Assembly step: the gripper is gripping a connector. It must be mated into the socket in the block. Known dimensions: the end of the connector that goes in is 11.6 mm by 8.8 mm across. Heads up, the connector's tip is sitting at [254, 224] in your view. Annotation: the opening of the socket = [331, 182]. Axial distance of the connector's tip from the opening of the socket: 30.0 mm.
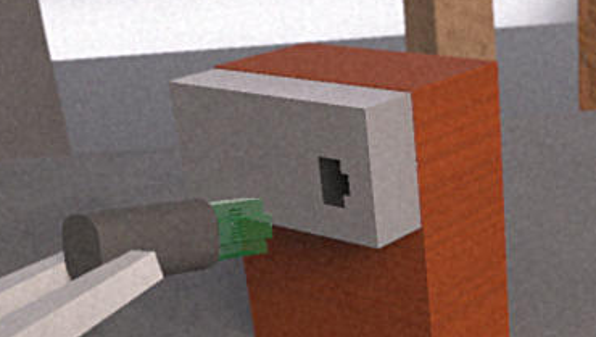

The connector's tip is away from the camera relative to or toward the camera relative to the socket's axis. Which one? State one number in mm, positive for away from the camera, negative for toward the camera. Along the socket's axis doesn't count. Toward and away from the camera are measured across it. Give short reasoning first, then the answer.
Tip at [254, 224], socket at [331, 182]
Gap along the axis ≈ 30.0 mm
Pushed straight in, it lands at [347, 186]
Its miss has a component of 13.1 px toward the camera
Scale that way ≈ 2.85 px/mm
Offset = 13.1 / 2.85 = 4.6 mm
Final answer: -4.6

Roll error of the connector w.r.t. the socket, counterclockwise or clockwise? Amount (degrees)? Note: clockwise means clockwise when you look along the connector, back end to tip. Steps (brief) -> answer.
Across its tip, its midline runs from [252, 198] to [257, 251]
Matched to the socket, that would run from [255, 198] to [254, 250]
So it's rolled about 8° counterclockwise
Final answer: counterclockwise, 8°

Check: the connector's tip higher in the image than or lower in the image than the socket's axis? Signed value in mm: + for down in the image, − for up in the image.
2.3

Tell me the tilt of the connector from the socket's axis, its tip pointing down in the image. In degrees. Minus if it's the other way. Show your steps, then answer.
Tip at [254, 224]
30 mm back along its center line: [139, 242]
If it were straight, that would be at [142, 271]
The difference has a component of 28.5 px up in the image
At about 5.16 px/mm, that's 28.5 / 5.16 = 5.5 mm
Its back end leans asin(5.5 / 30) = 11° that way, so its tip points down in the image
Final answer: 11

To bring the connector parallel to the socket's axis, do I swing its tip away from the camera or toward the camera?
toward

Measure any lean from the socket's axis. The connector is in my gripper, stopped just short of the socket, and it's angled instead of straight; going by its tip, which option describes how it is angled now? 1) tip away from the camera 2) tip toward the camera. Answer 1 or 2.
1
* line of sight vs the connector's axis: 48°
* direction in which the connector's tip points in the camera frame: [0.57, -0.16, 0.81]
